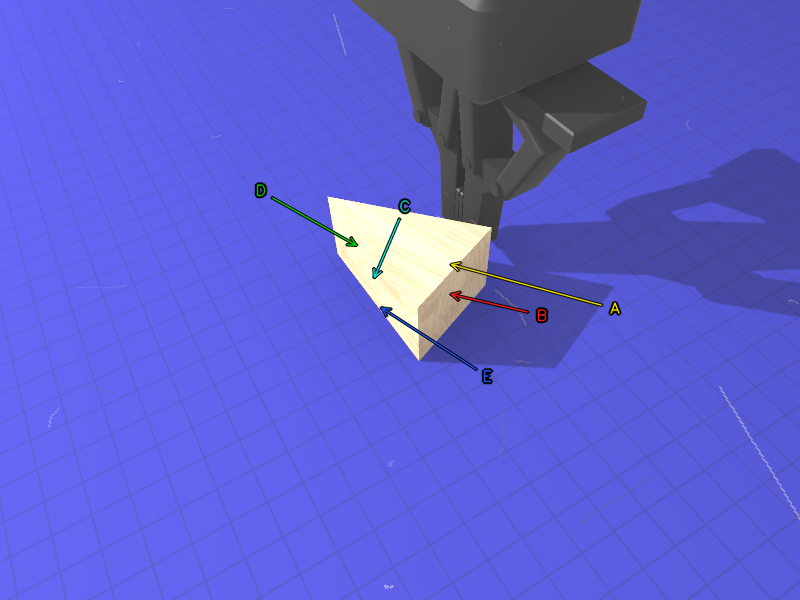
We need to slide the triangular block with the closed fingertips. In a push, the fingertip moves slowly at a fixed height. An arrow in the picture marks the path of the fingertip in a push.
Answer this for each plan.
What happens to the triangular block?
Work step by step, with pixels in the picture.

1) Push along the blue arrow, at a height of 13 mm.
Center of mass: [411, 270]
Path: [476, 369] to [381, 308]
Looking along the push, its line passes 18 mm left of the center of mass.
Pushing on the left turns it clockwise.
Answer: It slides, and turns clockwise by about 50° (seen from above).
